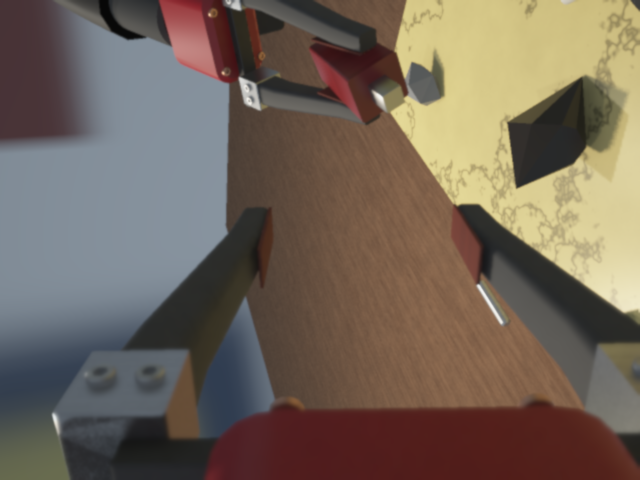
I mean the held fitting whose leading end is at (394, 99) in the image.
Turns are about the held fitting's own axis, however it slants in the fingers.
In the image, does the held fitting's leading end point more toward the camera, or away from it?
Toward
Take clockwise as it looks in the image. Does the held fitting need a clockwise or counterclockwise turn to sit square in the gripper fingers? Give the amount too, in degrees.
Clockwise, 16 deg
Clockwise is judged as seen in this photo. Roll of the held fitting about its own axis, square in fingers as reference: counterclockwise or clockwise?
Counterclockwise
